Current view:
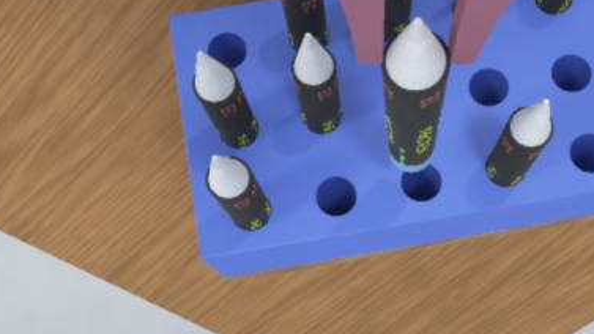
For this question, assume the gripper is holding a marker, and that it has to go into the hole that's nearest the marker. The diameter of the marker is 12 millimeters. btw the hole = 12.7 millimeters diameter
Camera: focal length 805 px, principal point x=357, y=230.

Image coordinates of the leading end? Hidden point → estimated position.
x=411, y=150
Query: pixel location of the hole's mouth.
x=421, y=181
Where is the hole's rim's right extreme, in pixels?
x=441, y=181
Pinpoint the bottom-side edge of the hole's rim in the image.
x=421, y=201
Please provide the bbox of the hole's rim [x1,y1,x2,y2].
[400, 162, 441, 201]
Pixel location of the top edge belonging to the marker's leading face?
x=410, y=132
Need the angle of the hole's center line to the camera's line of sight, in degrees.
15
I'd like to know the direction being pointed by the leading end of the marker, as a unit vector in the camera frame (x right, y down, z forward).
[0.06, 0.10, 0.99]
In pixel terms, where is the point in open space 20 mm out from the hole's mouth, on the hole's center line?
x=425, y=164
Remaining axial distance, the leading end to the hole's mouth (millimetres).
Can't tell exactly from nearly end-on: probably 21 to 47 mm. A look from the side would settle it.
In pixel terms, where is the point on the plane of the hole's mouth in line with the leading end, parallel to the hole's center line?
x=406, y=178
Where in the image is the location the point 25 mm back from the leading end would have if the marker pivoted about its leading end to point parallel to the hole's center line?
x=416, y=120
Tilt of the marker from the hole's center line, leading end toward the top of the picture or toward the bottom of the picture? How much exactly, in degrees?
5 degrees up
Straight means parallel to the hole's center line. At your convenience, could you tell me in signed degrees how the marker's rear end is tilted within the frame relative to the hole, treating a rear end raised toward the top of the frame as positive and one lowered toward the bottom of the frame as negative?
-5°
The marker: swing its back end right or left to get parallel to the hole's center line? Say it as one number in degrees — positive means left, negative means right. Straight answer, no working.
-2
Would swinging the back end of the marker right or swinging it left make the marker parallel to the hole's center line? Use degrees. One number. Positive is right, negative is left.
2
